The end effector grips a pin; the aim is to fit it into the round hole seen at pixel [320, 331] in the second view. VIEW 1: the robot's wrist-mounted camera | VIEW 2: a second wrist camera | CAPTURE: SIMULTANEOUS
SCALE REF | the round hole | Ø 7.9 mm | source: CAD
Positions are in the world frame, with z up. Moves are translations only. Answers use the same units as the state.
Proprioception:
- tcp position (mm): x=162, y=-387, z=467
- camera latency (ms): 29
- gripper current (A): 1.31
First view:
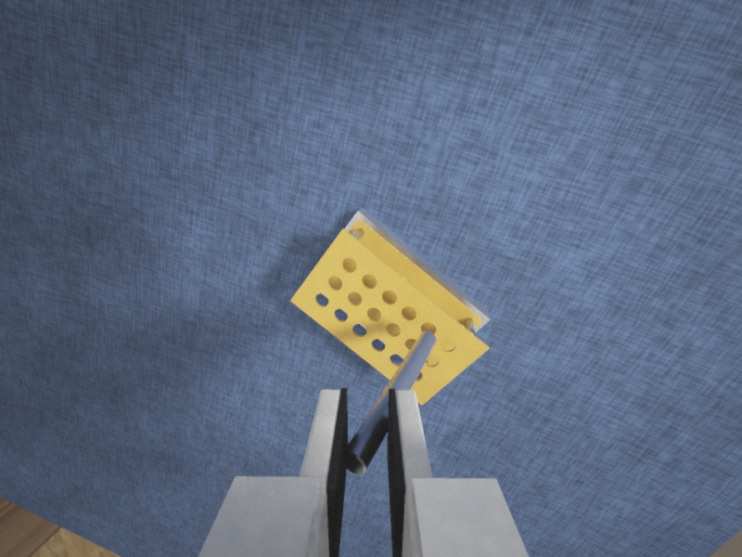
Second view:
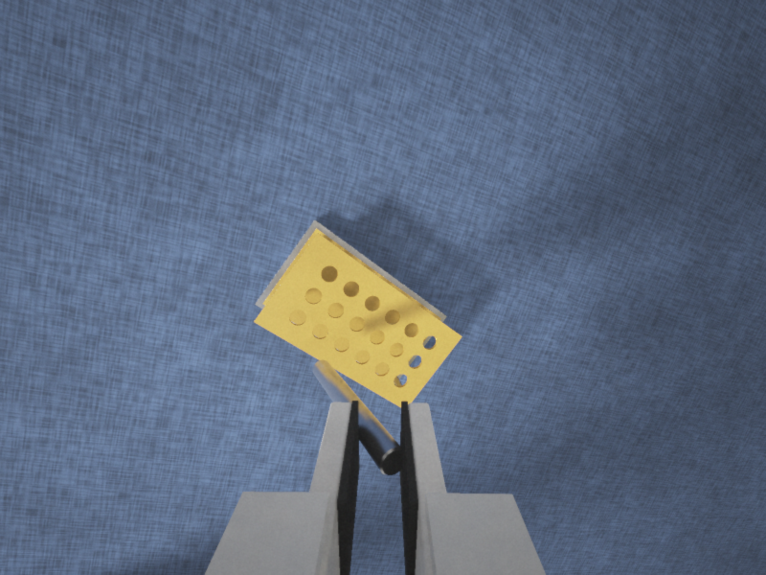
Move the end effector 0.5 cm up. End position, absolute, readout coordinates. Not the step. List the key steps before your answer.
Now at x=162, y=-387, z=467
Move by x=0, y=0, z=5
x: 162 + 0 = 162
y: -387 + 0 = -387
z: 467 + 5 = 472
Answer: x=162, y=-387, z=472
